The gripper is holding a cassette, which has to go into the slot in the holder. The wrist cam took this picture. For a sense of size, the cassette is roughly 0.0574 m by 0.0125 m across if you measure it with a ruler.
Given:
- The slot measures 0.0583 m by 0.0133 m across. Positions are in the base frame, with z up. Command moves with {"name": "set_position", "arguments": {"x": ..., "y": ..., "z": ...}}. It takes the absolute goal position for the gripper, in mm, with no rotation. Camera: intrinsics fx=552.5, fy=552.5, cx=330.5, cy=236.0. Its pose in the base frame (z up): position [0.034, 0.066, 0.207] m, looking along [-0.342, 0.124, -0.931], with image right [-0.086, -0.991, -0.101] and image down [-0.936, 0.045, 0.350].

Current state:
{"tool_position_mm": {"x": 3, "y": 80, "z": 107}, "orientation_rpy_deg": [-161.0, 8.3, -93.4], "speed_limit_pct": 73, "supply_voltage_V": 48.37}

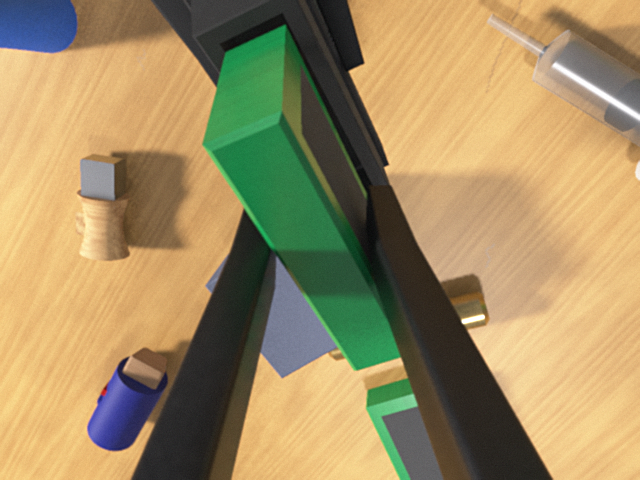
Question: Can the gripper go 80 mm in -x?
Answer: {"name": "set_position", "arguments": {"x": -77, "y": 80, "z": 107}}
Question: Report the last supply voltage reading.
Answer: 48.37 V
